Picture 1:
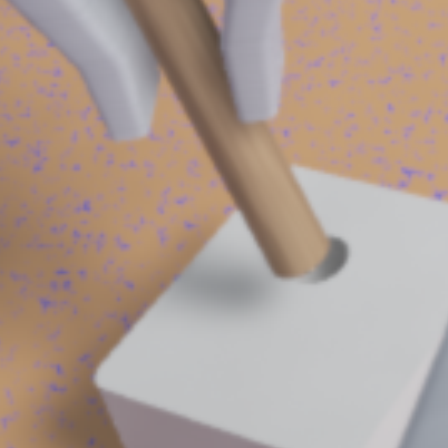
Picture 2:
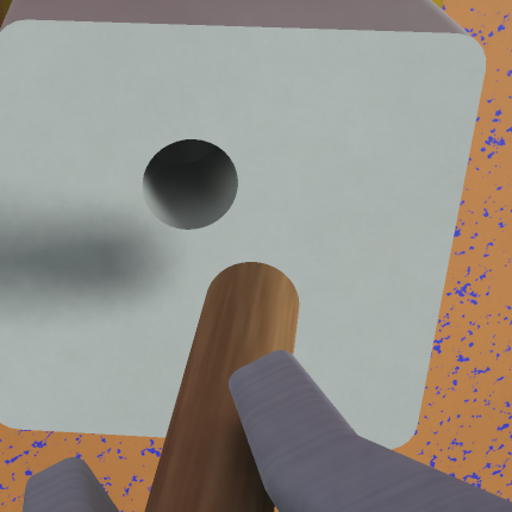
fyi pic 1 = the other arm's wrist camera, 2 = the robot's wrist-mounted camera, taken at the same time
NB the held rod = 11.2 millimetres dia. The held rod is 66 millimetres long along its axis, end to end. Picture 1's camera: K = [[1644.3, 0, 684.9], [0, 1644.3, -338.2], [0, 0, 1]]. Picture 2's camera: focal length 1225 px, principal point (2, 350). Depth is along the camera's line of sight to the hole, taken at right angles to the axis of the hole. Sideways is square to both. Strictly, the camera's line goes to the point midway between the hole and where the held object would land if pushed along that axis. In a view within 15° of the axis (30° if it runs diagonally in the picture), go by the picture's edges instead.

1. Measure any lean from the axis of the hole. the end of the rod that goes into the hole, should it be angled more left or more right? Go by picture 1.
left

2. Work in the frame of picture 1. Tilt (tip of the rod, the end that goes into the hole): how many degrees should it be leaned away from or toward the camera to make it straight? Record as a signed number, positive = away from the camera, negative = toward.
7°

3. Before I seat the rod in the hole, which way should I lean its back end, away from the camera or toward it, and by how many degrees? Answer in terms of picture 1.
Toward the camera, by 7 degrees.

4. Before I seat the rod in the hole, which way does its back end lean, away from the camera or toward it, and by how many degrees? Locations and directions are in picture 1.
Away from the camera, by 7 degrees.

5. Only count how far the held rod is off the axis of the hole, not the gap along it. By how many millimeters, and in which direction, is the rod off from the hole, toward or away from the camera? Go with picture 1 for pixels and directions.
12.4 mm toward the camera

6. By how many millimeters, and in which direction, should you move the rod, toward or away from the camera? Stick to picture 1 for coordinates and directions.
12.4 mm away from the camera

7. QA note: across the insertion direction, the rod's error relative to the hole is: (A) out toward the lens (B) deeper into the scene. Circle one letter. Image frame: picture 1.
A
